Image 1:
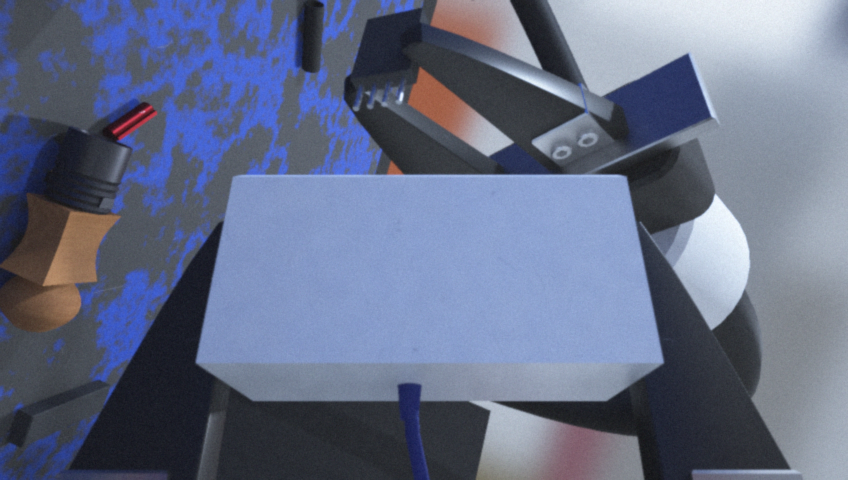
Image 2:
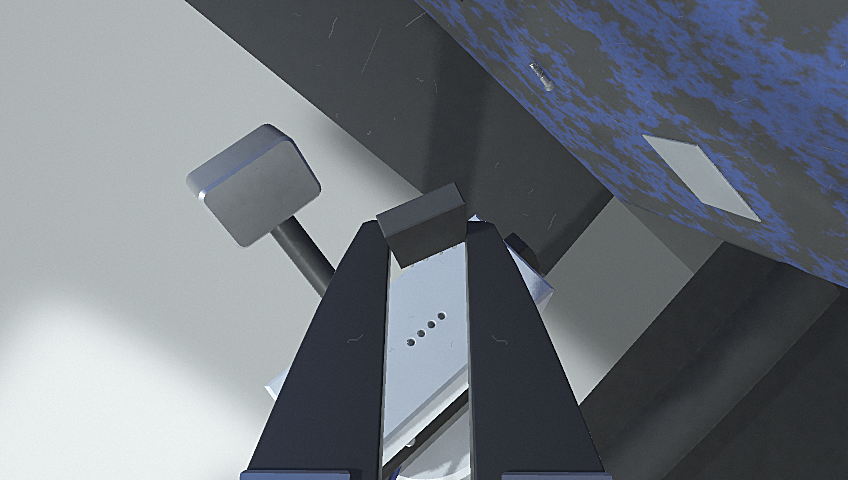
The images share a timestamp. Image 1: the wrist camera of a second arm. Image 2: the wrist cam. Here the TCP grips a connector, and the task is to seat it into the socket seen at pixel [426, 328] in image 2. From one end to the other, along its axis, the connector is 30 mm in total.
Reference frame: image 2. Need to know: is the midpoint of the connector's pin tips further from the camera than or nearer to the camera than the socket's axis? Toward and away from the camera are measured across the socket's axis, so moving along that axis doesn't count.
Further

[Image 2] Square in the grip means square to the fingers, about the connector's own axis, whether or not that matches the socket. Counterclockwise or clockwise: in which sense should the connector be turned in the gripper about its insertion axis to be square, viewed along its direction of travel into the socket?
Clockwise
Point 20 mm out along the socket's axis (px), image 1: x=413, y=139

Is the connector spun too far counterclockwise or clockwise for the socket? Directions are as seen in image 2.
Clockwise

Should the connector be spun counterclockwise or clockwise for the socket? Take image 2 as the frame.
Counterclockwise
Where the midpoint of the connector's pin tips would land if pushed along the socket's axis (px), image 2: x=434, y=292
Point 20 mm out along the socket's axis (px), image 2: x=423, y=304
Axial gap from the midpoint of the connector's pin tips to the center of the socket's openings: 24.9 mm
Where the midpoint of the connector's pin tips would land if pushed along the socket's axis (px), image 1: x=371, y=200
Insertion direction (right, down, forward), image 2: [0.03, 0.42, 0.91]
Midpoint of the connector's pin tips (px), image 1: x=377, y=105
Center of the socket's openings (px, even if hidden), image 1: x=412, y=215
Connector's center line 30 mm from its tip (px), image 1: x=397, y=20
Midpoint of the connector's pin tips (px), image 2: x=432, y=255

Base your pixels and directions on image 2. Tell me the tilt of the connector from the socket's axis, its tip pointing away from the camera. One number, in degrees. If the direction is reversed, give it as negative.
8

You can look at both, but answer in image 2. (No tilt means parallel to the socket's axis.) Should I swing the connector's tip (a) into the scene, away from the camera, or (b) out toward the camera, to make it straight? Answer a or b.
b

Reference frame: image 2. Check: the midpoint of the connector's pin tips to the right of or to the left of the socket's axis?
Right

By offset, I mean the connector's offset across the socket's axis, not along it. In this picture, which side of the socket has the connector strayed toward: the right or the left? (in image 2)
It has strayed toward the right.

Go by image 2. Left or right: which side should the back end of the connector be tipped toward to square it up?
Right

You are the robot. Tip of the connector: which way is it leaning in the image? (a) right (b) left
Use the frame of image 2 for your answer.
a

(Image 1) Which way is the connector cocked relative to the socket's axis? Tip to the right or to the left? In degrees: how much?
Left, 7°

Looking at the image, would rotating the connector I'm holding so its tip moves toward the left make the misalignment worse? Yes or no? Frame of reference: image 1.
Yes

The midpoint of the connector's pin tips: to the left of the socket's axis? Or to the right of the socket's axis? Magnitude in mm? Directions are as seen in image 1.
Left, 8.6 mm

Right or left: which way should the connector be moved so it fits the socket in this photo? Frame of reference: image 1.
right
